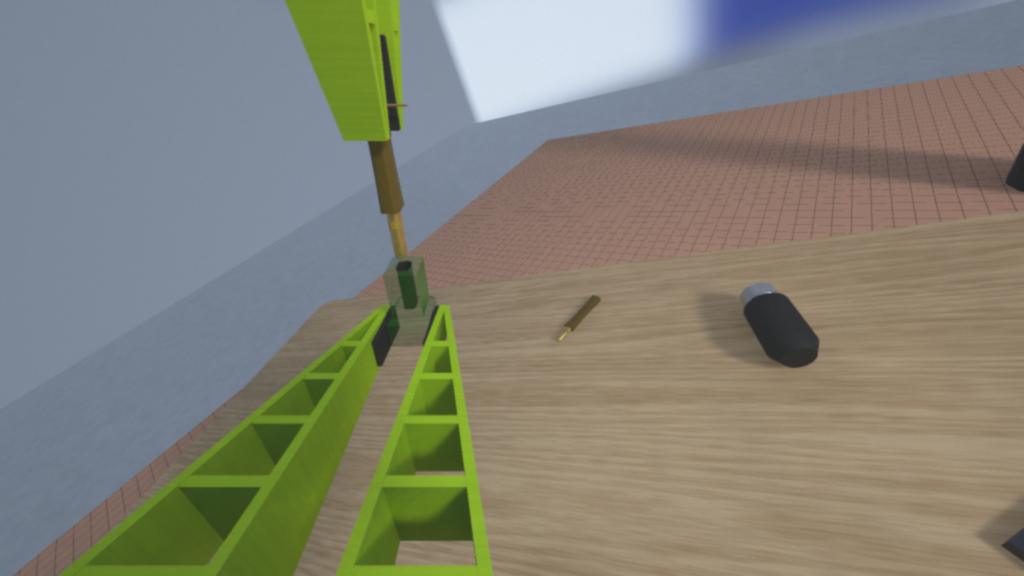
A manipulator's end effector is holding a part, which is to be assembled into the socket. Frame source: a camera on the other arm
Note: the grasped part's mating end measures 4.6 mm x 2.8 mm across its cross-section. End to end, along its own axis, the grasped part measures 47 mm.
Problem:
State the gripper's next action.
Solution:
It's lined up and straight, so guide it straight in.

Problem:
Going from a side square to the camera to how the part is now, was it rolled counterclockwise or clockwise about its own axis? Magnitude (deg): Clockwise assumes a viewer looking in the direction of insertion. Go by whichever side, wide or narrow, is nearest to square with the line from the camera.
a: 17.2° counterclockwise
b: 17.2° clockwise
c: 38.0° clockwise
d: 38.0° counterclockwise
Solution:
b
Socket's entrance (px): [403, 265]
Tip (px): [401, 255]
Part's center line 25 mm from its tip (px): [382, 154]
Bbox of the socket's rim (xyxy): [396, 261, 411, 270]
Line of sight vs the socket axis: 61.9°
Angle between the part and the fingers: 0.0°
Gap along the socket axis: 3 mm
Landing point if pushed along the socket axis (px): [403, 265]
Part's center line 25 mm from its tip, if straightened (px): [382, 154]
